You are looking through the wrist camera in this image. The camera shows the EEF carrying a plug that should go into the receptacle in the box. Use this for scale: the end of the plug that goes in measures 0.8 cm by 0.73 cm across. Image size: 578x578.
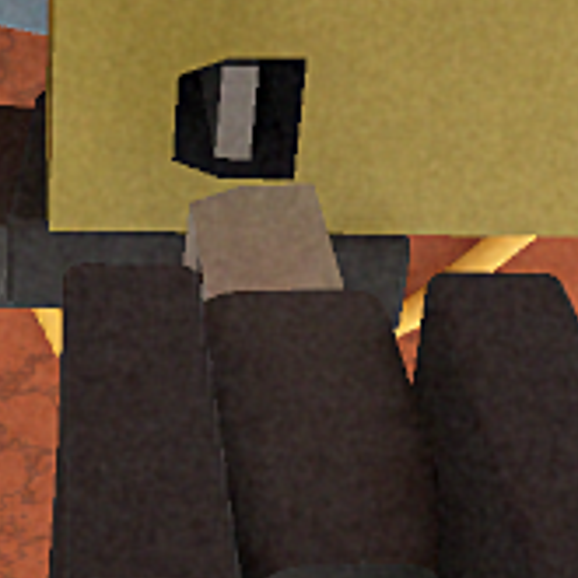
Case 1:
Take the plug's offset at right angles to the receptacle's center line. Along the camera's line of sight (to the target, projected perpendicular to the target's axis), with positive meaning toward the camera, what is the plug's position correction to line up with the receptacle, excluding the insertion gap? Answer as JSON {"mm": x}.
{"mm": 4.6}
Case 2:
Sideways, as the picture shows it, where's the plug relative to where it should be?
Too far left
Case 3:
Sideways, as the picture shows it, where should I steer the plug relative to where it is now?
Further right
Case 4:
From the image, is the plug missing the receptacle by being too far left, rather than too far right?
Yes
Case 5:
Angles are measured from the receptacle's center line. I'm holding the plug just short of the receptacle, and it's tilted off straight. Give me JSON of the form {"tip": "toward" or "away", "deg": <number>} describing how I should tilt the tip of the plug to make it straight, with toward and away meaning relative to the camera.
{"tip": "away", "deg": 8}
